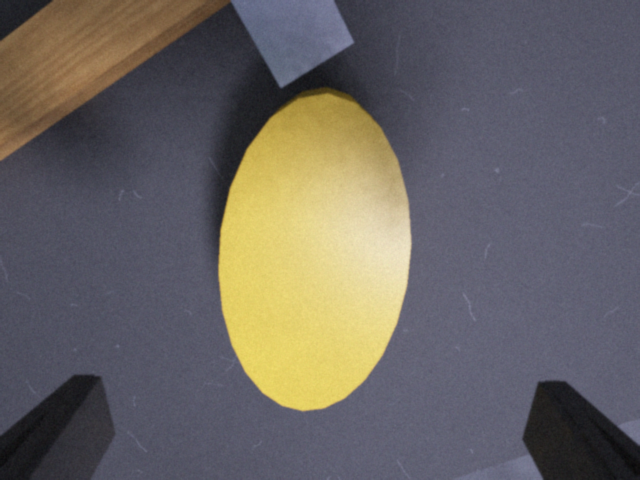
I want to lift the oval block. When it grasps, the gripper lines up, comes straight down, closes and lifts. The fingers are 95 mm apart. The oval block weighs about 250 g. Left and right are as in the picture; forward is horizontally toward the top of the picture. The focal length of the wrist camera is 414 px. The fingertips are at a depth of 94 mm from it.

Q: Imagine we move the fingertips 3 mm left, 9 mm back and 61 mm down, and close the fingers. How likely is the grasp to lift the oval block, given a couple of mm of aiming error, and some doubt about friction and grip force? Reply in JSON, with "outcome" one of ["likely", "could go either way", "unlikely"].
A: {"outcome": "unlikely"}
